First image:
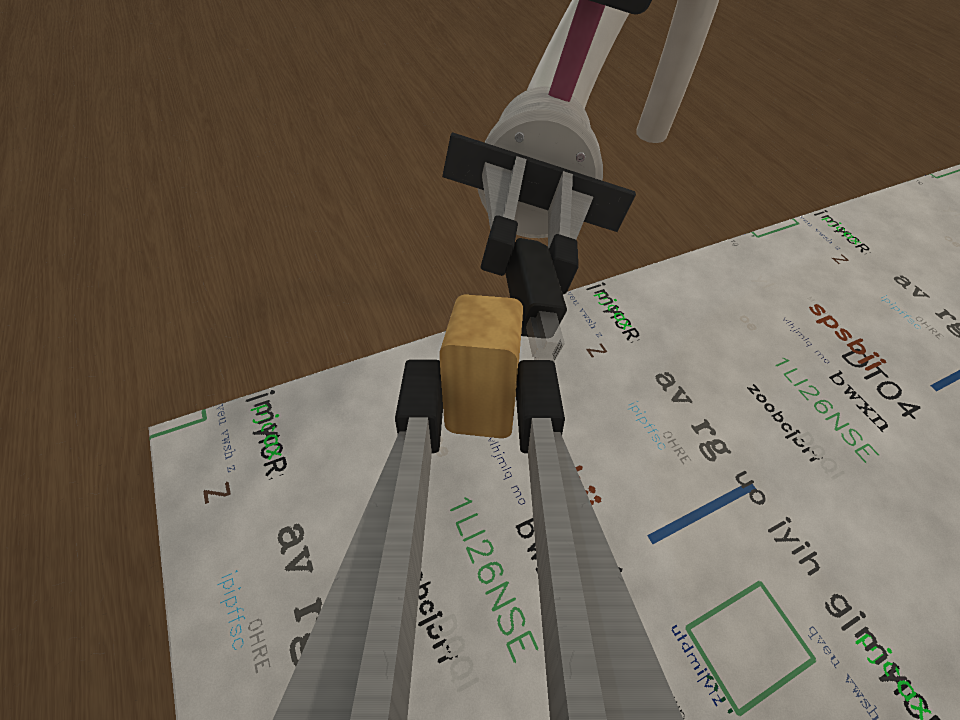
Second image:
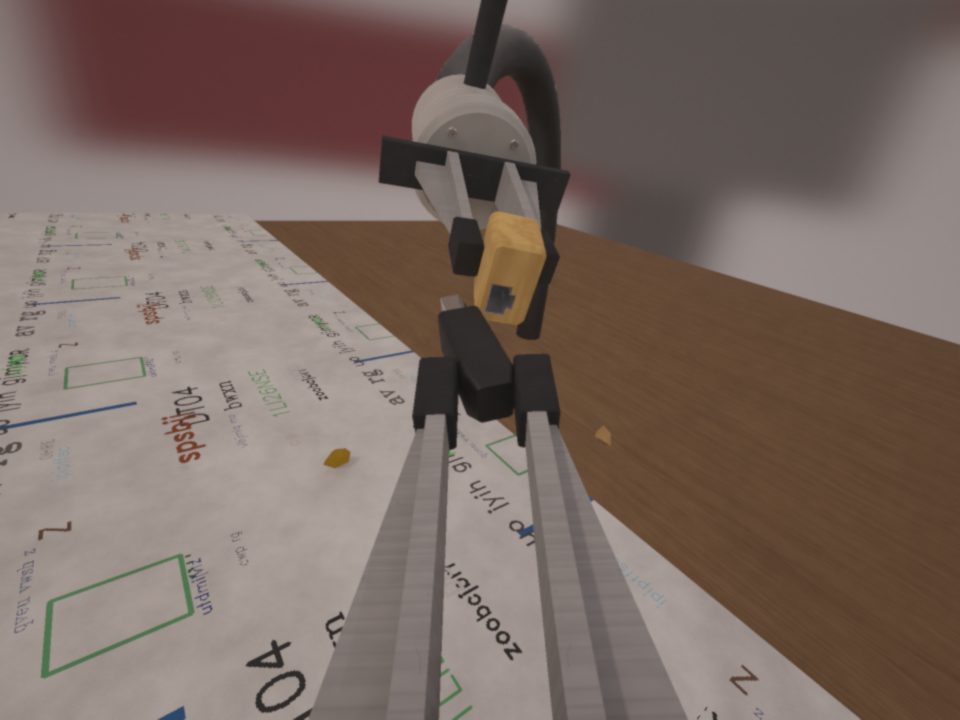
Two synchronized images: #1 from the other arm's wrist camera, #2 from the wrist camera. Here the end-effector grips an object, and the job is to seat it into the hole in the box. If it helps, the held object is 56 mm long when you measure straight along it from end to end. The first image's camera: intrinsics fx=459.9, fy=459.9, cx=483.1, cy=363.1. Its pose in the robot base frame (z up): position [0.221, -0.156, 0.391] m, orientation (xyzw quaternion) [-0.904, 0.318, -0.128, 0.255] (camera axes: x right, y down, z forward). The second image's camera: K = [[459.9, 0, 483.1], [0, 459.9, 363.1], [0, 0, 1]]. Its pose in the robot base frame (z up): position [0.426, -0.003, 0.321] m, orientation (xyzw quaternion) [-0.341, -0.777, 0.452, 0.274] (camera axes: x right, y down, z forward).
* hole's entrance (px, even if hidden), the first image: (496, 354)
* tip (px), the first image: (549, 354)
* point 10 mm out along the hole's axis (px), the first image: (499, 336)
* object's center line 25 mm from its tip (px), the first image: (537, 303)
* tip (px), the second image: (450, 309)
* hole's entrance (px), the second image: (498, 299)
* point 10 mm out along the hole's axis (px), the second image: (499, 314)
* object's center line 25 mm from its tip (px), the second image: (467, 344)
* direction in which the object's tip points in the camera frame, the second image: [-0.28, -0.55, 0.79]
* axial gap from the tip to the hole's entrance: 7.1 mm
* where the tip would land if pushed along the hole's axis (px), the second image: (451, 299)
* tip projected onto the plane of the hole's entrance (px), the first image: (549, 367)

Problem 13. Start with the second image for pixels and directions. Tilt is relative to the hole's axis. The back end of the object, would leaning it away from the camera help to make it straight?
Yes

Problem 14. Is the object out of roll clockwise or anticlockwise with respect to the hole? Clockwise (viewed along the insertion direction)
anticlockwise

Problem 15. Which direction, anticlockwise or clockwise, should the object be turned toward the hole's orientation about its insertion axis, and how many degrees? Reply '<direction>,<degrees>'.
clockwise,14

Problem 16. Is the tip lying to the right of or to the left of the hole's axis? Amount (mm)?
left, 18.1 mm

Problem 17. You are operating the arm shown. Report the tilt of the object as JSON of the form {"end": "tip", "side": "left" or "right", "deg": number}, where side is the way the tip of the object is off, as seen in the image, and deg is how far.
{"end": "tip", "side": "left", "deg": 15}

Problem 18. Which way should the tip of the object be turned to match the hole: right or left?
Right
